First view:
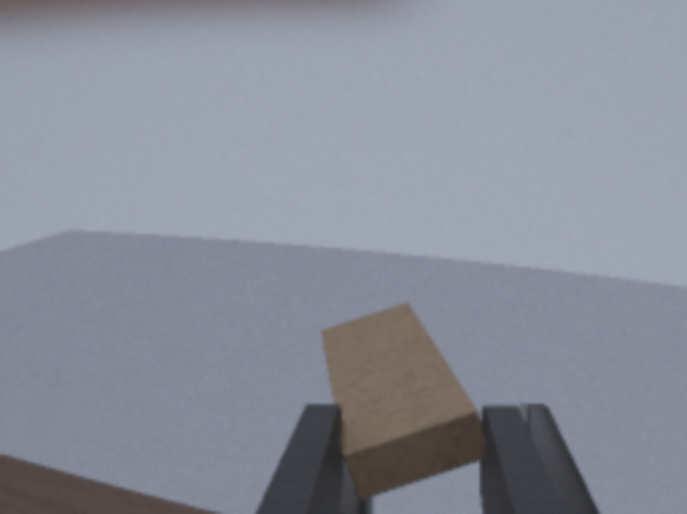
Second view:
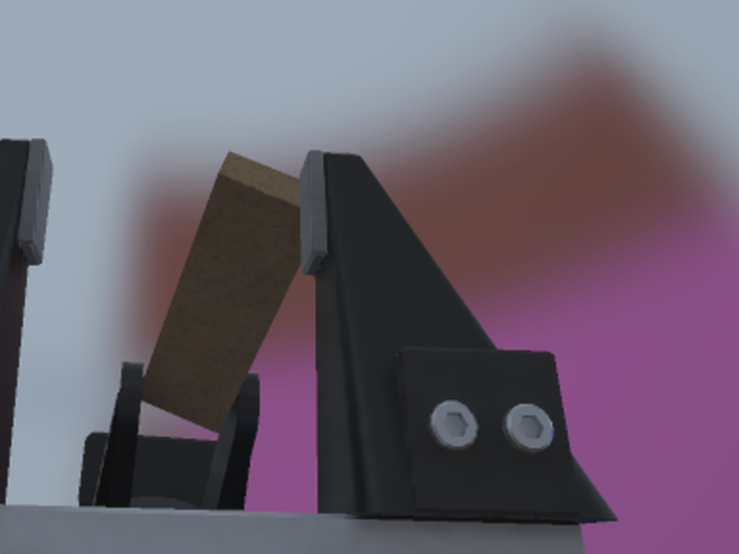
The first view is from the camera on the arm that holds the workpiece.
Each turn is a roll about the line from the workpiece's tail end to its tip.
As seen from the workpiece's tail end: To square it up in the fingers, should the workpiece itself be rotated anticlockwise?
no

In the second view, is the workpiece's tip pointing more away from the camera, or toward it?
toward

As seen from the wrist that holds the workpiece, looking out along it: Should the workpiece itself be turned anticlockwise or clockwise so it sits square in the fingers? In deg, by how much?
clockwise, 17°

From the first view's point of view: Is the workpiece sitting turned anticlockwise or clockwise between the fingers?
anticlockwise

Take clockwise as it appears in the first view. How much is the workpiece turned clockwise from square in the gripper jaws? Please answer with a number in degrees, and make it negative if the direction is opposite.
-17
